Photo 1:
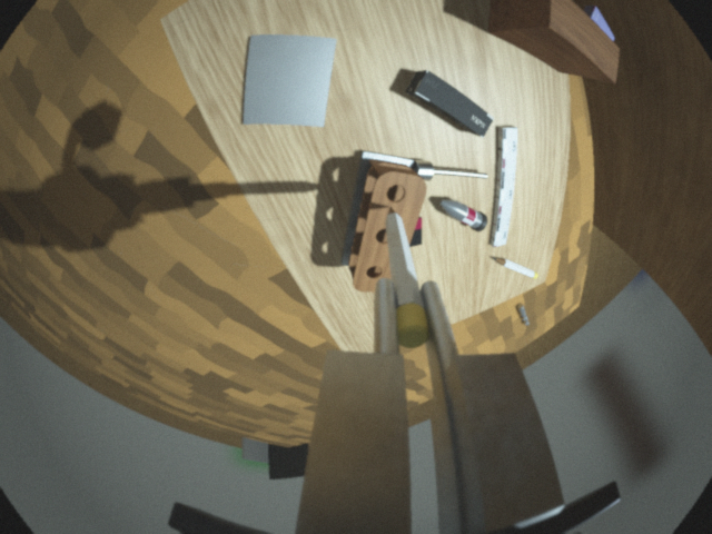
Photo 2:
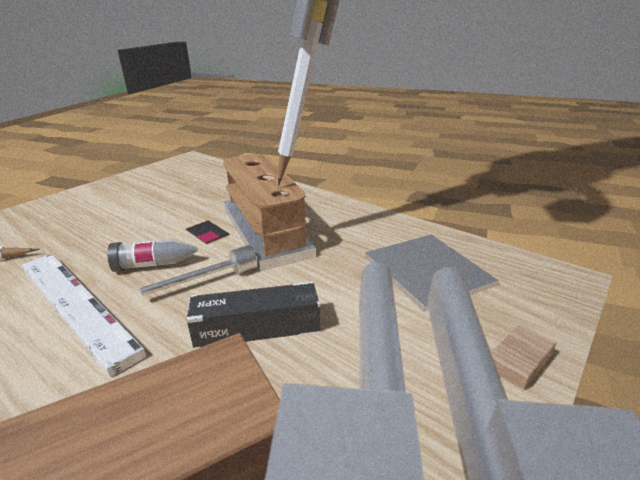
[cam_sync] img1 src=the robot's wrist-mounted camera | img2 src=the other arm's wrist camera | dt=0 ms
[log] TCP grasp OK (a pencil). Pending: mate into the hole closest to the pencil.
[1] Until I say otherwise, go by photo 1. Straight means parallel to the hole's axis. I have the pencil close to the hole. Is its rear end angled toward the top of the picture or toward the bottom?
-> Top
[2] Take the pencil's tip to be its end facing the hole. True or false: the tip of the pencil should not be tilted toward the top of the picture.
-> False
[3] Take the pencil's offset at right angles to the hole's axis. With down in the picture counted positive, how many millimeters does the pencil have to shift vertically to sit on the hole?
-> -9 mm
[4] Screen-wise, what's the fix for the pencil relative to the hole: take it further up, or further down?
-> Take it further up on the screen.
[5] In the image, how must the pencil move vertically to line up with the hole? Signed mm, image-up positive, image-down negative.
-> +9 mm
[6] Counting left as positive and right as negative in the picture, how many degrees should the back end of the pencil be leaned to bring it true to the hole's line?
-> -13.4°
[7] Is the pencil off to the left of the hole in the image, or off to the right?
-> It's off to the left.
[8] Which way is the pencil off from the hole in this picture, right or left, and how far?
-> Left, 3 mm
